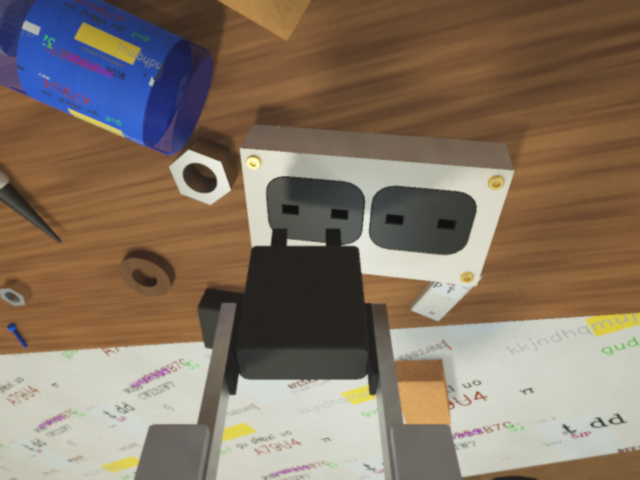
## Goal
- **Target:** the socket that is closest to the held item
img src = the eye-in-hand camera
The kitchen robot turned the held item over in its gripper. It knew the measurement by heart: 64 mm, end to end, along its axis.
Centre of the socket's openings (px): [314, 212]
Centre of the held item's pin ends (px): [306, 231]
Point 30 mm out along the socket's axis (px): [302, 257]
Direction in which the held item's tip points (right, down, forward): [0.00, -0.66, 0.75]
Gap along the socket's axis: 14.3 mm
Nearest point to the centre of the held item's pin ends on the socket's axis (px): [309, 232]
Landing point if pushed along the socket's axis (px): [312, 211]
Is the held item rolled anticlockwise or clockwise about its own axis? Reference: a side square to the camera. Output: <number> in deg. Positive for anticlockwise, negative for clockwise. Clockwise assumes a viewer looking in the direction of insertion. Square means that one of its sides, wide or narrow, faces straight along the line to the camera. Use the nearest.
2.1
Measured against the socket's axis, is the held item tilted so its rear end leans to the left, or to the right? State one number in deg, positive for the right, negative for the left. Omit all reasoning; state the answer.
9.0
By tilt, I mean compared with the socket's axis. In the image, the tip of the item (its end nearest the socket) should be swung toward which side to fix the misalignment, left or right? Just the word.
right
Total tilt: 9.0°
